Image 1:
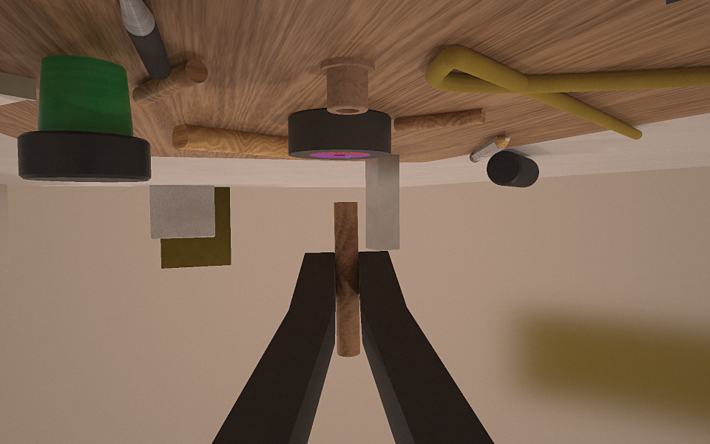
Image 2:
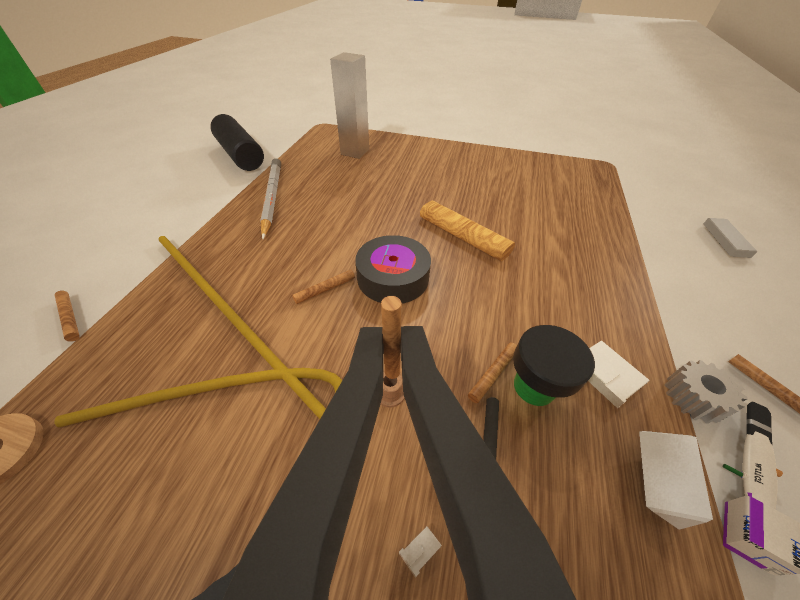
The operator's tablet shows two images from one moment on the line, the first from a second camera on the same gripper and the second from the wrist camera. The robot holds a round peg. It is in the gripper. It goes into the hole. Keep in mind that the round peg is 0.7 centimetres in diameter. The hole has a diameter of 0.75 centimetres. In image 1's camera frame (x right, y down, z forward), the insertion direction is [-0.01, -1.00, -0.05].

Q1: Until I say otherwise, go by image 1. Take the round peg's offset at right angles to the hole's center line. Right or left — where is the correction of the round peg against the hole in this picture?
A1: Right
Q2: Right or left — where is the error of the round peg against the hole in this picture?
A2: Left
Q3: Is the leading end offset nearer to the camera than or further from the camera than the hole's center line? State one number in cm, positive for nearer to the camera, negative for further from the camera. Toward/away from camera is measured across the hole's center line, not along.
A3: +1.18
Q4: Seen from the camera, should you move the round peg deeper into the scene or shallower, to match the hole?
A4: Deeper
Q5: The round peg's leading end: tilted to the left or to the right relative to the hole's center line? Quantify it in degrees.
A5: Left, 1°
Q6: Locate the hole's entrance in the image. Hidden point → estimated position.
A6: (347,110)
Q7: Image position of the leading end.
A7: (345,202)
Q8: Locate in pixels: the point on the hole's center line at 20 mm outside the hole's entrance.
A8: (348,173)
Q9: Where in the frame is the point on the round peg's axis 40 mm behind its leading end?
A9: (348,334)
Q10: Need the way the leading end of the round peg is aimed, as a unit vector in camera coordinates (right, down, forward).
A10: [-0.02, -1.00, -0.07]
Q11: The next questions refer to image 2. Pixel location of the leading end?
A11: (392,371)
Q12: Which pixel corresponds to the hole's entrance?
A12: (390,380)
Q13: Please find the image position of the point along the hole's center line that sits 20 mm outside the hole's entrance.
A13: (390,360)
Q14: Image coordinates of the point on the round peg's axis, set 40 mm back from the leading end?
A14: (391,313)
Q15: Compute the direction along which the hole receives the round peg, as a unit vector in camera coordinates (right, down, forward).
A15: [-0.02, 0.66, 0.75]
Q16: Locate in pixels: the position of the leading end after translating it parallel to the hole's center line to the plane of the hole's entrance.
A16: (392,401)
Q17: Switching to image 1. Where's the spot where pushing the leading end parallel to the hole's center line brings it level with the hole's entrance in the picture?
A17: (344,103)
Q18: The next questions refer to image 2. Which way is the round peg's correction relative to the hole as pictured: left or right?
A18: Left
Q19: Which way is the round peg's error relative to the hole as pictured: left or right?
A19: Right
